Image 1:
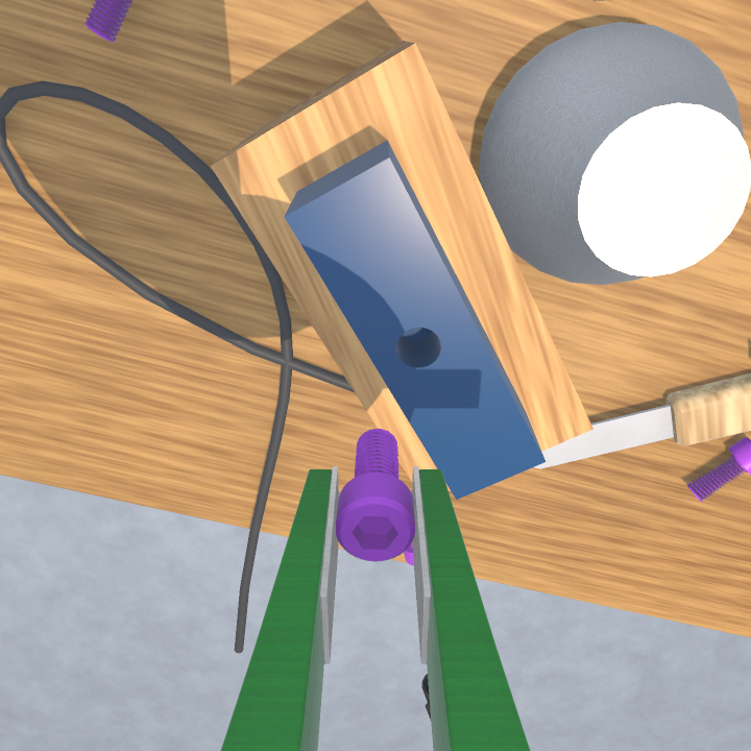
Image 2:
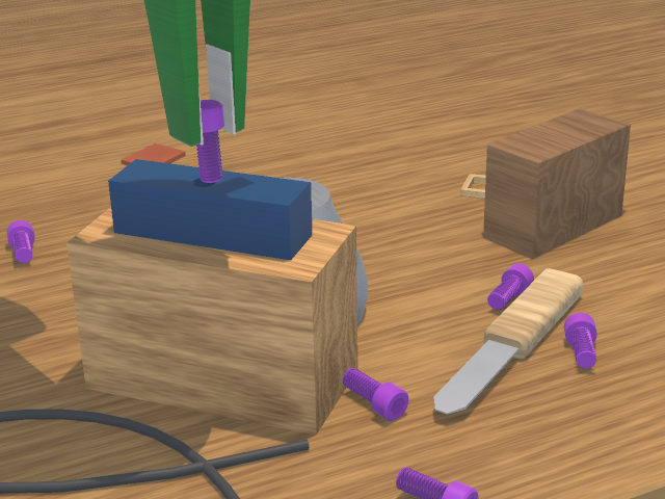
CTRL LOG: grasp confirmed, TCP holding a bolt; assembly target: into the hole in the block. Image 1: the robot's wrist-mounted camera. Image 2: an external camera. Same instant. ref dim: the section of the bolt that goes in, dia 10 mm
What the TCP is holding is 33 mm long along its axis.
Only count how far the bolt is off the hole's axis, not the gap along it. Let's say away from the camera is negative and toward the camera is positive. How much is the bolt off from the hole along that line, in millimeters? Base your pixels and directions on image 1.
-19.6 mm
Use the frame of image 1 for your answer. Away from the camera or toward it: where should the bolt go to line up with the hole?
Toward it
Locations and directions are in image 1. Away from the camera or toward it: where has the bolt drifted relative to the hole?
Away from it
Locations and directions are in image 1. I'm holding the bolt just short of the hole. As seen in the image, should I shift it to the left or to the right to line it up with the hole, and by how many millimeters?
To the right, 11.2 mm
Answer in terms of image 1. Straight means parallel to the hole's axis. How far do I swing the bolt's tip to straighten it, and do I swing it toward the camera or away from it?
2.7°, toward the camera
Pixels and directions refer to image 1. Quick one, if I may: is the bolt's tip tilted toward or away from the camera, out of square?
Away
